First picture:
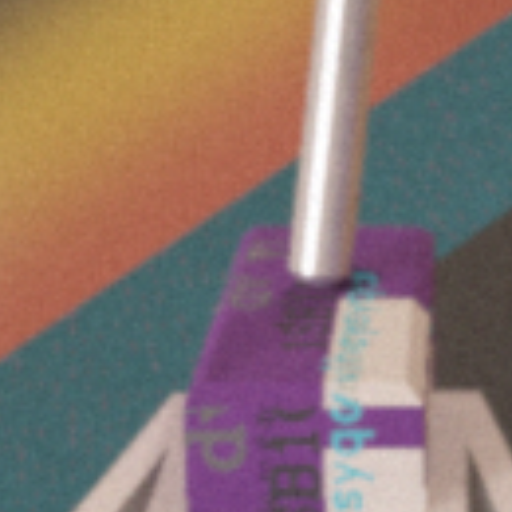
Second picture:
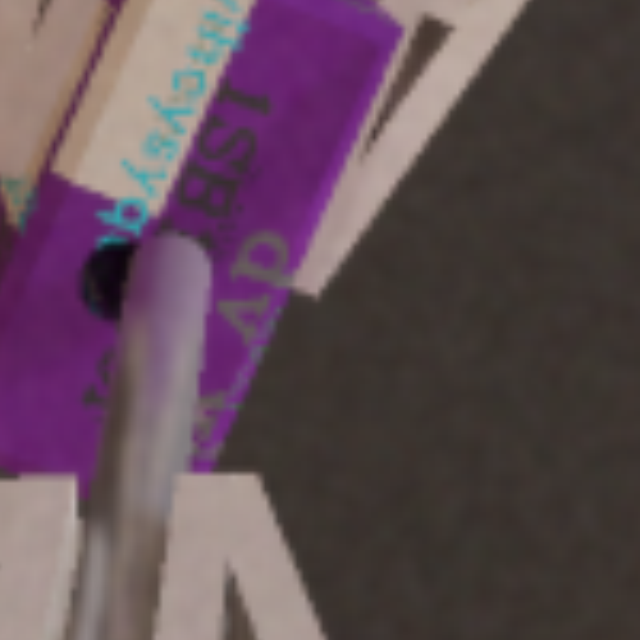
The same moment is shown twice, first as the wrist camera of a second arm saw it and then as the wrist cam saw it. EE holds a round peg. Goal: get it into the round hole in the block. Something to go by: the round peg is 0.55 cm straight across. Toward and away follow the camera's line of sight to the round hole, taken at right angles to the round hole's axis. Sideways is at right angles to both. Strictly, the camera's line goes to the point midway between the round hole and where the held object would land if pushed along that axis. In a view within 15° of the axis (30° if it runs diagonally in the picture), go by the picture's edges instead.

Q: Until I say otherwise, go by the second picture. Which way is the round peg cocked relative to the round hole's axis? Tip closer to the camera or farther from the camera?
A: closer
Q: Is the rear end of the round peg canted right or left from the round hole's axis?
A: left
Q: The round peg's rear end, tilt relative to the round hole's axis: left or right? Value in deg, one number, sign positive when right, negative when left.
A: -14
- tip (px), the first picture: (318, 281)
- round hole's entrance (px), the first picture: (349, 278)
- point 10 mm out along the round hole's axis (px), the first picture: (347, 171)
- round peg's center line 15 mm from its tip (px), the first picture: (336, 112)
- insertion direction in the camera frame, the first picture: [0.01, 0.98, 0.18]
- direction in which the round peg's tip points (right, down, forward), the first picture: [-0.10, 0.99, -0.05]
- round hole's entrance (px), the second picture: (122, 281)
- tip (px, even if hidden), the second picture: (170, 266)
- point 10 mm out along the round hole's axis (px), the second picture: (140, 324)
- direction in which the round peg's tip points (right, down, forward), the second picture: [-0.03, -0.24, 0.97]
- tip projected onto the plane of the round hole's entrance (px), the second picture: (169, 263)
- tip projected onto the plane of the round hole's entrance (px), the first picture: (319, 288)
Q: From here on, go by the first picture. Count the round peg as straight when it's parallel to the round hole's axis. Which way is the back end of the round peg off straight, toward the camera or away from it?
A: Away from the camera, by 13°.
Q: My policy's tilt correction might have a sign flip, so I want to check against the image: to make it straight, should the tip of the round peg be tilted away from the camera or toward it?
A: The tip should be tilted away from the camera.
